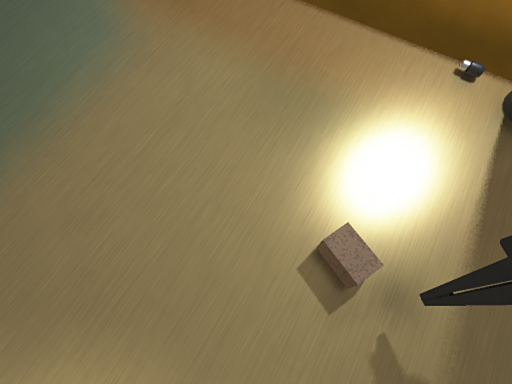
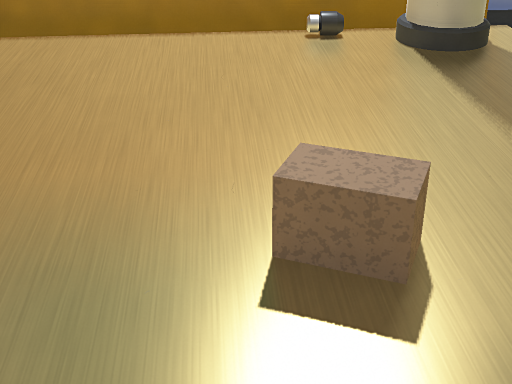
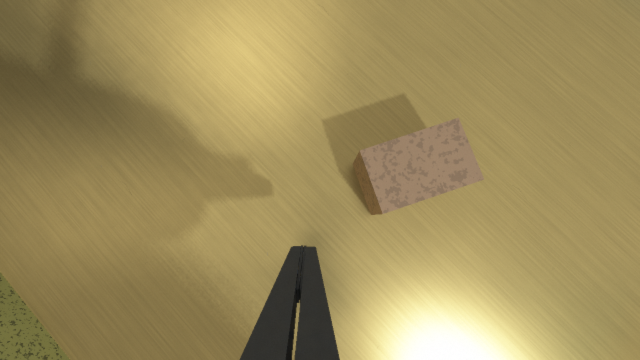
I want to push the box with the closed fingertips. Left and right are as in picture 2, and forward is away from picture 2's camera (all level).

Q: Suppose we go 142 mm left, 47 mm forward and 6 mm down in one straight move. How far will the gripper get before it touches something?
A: All the way
